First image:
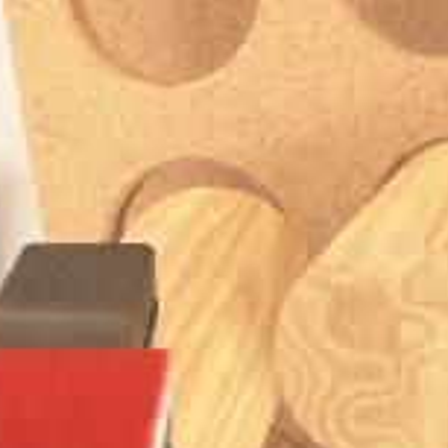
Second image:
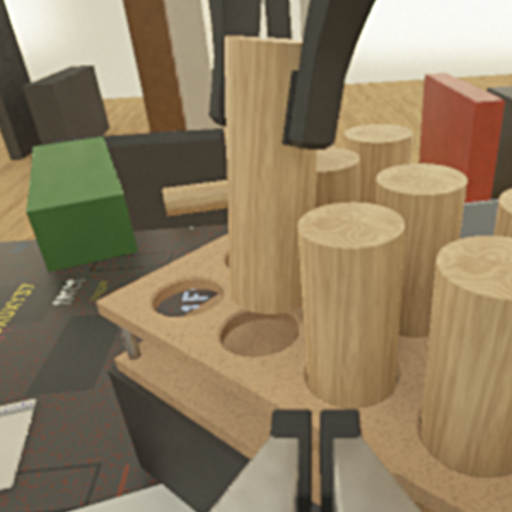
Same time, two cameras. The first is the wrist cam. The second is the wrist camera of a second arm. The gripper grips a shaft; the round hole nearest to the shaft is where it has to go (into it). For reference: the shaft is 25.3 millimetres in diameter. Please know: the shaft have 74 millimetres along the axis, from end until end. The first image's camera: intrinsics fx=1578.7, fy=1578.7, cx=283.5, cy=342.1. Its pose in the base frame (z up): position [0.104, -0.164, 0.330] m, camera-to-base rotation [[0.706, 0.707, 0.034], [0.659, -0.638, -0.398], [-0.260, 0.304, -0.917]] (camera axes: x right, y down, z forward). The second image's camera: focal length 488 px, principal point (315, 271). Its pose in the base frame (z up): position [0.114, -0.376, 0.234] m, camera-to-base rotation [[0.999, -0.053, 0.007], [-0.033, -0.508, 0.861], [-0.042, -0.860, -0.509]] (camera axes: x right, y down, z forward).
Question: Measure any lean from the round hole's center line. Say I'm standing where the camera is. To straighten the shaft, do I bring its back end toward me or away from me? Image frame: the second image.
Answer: Toward
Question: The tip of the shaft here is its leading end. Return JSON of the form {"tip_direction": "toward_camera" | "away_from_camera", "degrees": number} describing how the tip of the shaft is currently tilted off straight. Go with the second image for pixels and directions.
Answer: {"tip_direction": "toward_camera", "degrees": 3}
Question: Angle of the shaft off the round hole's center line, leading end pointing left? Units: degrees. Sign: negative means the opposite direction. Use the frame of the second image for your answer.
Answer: +6
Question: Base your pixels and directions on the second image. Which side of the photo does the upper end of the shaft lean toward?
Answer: The right.
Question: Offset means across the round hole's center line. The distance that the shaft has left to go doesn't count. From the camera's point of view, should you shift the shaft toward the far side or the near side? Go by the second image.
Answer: The near side
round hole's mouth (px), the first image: (200, 260)
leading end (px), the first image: (216, 285)
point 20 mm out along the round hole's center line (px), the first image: (149, 302)
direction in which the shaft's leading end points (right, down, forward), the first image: [0.14, -0.33, 0.93]
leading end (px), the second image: (270, 293)
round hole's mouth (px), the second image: (259, 329)
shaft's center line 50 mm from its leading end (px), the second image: (273, 135)
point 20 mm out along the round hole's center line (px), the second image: (253, 276)
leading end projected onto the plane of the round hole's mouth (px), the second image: (273, 321)
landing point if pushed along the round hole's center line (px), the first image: (241, 262)
